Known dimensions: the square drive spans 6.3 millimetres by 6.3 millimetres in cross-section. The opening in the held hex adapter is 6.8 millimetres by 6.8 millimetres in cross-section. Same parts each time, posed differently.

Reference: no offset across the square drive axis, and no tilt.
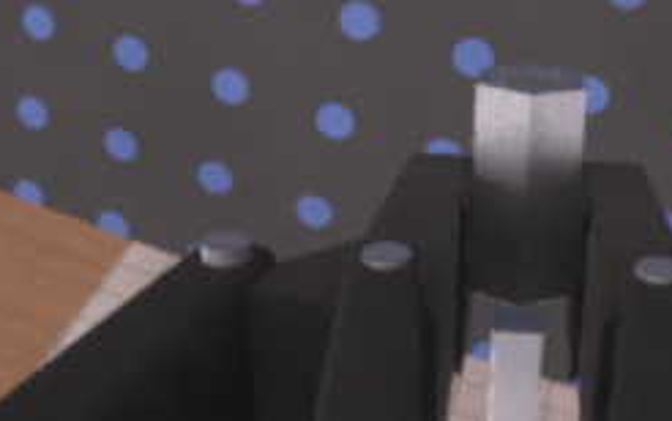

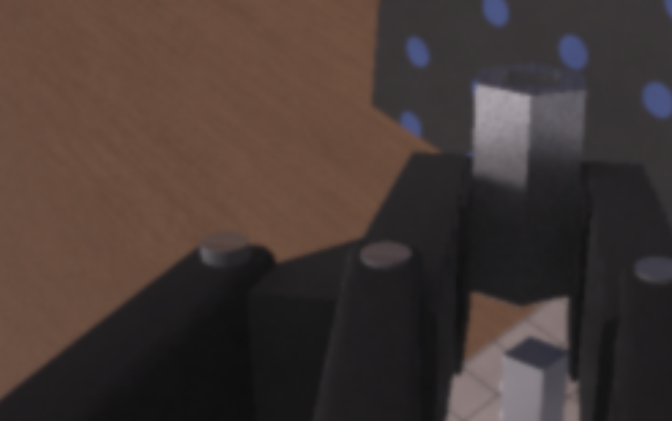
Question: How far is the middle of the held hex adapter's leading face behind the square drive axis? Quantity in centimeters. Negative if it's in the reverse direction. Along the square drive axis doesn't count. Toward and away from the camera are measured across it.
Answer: 0.30
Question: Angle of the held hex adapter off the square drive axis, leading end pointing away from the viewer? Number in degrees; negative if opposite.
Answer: 0.0
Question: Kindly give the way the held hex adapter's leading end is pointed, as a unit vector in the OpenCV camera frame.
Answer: [-0.05, 0.95, 0.32]

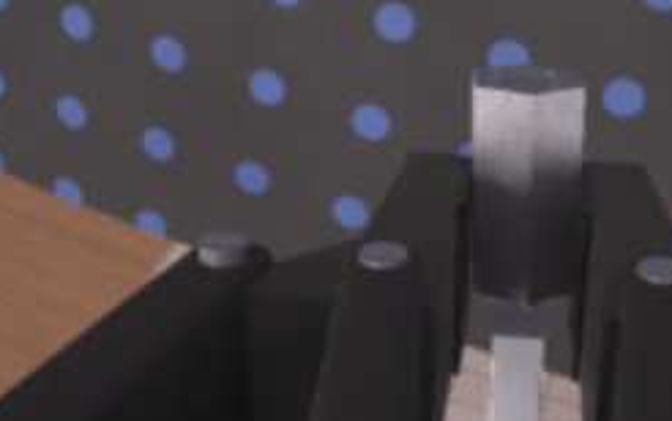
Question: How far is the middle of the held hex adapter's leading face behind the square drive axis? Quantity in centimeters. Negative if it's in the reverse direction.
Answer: 0.12
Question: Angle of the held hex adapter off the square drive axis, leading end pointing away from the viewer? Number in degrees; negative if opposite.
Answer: 0.1
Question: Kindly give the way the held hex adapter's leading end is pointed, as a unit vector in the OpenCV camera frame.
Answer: [-0.02, 0.95, 0.32]

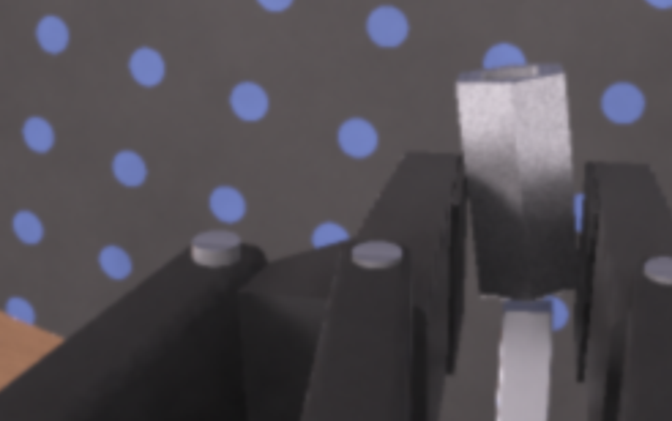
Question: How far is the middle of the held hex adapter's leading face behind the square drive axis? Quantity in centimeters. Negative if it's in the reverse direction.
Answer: 0.01
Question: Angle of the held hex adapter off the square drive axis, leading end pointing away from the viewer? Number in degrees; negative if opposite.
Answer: 5.2
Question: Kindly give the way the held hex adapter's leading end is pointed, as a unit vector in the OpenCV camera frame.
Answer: [0.09, 0.97, 0.22]

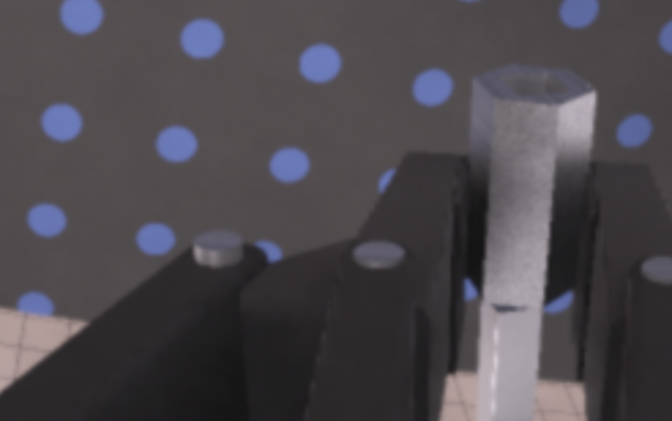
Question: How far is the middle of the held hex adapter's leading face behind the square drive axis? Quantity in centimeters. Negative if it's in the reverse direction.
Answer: -0.34
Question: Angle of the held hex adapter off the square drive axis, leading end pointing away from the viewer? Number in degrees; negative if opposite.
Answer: 2.5
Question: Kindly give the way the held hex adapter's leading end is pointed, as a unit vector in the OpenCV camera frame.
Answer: [-0.06, 0.92, 0.39]

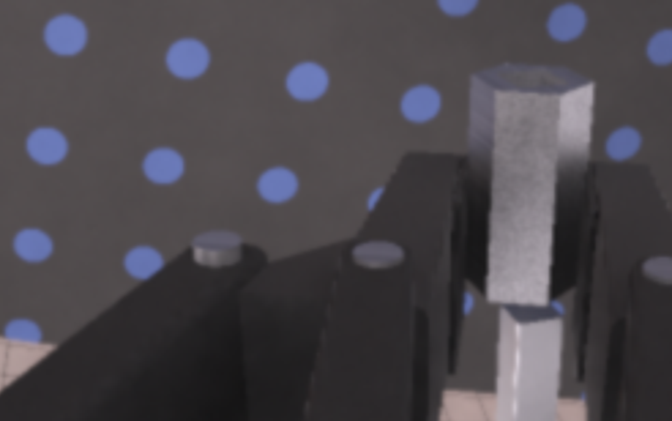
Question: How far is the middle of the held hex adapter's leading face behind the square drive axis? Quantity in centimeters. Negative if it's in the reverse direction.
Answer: -0.08
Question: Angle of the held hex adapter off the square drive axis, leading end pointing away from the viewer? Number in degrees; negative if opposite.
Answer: -0.5
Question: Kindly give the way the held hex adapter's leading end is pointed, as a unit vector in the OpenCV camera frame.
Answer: [-0.05, 0.95, 0.32]

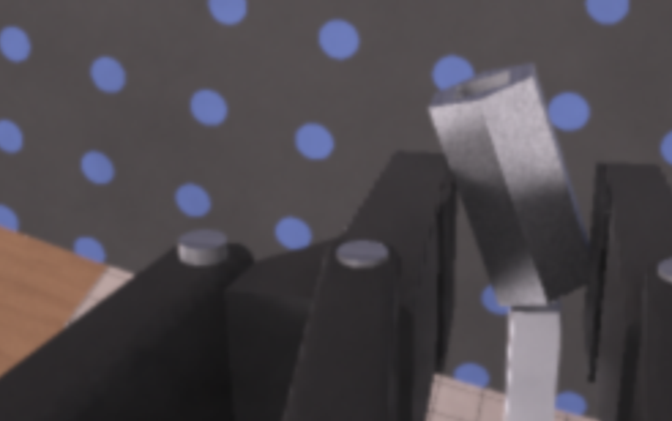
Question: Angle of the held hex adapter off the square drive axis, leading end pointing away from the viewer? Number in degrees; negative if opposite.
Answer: 1.2
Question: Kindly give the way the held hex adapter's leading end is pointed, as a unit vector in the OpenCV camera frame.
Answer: [0.30, 0.91, 0.27]

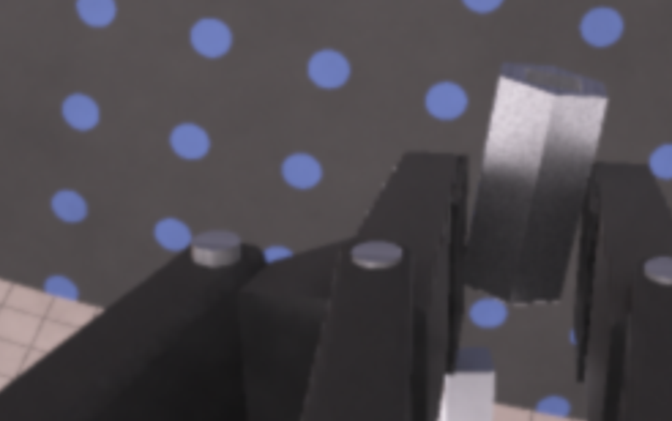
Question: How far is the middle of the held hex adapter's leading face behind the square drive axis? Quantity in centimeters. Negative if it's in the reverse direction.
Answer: 0.40
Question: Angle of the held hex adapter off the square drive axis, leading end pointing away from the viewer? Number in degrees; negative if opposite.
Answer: -1.3
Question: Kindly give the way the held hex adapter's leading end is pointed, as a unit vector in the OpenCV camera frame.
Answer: [-0.19, 0.94, 0.29]
